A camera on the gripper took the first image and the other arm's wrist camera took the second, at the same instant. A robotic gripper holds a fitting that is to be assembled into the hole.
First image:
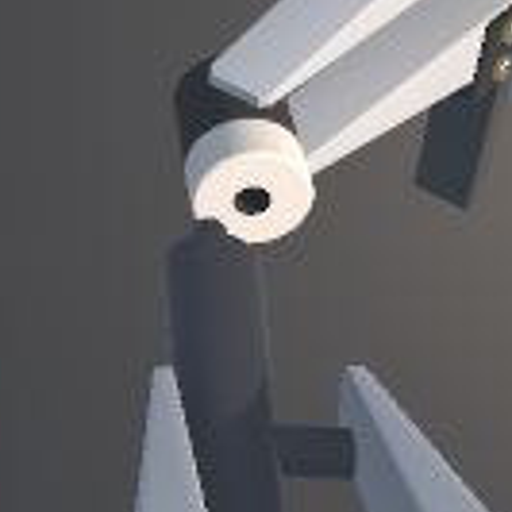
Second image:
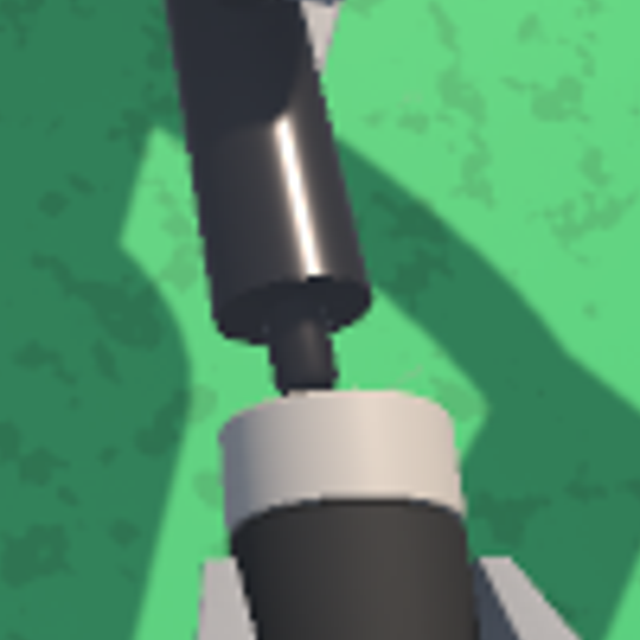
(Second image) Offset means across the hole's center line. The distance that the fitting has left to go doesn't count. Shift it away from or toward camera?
Toward
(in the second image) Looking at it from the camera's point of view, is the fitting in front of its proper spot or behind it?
behind
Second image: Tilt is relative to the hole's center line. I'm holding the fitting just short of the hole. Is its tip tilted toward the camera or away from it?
Toward the camera.
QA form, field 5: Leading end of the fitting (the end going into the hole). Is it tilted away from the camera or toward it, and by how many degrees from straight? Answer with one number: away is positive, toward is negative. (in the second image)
-3°
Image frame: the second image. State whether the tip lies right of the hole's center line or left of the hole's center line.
left
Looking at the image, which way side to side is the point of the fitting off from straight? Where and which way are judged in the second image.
Right
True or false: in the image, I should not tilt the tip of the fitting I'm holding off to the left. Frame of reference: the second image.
False
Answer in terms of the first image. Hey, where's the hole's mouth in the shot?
(252, 201)
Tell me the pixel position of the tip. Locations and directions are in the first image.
(208, 228)
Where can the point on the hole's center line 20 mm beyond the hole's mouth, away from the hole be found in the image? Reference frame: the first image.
(277, 309)
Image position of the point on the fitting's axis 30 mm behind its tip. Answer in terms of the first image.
(223, 421)
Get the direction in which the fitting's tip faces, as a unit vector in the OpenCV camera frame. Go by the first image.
[0.07, -0.64, 0.77]
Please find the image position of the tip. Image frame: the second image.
(308, 390)
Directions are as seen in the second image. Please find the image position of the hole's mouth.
(334, 425)
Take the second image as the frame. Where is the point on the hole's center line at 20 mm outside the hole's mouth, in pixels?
(307, 171)
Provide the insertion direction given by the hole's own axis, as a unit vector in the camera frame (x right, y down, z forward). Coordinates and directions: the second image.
[0.01, 0.88, -0.48]
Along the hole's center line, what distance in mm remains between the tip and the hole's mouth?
5 mm
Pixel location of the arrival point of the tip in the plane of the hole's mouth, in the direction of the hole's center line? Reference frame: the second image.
(314, 453)
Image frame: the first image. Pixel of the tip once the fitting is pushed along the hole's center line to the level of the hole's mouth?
(203, 203)
